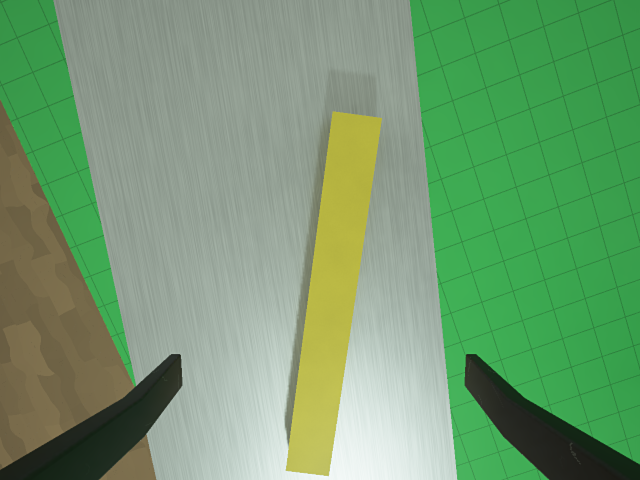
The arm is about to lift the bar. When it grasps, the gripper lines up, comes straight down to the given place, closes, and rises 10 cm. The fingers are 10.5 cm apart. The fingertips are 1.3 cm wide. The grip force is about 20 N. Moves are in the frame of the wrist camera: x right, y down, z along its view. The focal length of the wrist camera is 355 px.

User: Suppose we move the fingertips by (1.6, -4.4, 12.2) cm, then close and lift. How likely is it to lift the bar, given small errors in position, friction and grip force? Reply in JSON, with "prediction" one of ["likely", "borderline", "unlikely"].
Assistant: {"prediction": "borderline"}

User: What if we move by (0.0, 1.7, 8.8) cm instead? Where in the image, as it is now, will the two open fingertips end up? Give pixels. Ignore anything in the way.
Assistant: (236, 345) and (407, 344)

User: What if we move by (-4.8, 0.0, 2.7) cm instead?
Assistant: (98, 348) and (333, 347)
